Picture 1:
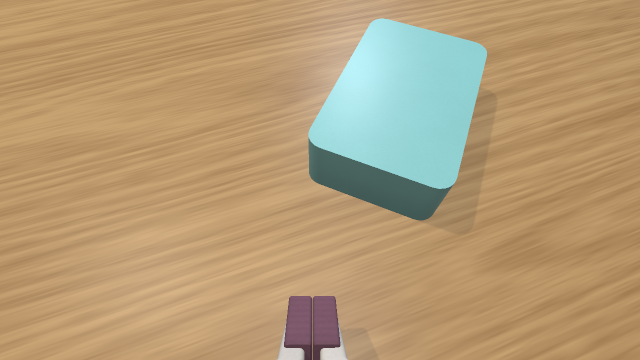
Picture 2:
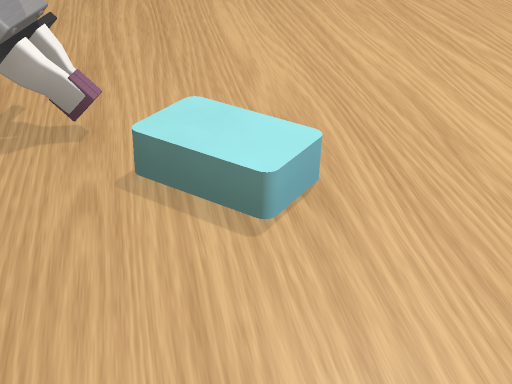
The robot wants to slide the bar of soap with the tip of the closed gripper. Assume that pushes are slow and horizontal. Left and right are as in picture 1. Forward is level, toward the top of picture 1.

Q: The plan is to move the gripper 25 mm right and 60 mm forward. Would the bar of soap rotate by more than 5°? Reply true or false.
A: false
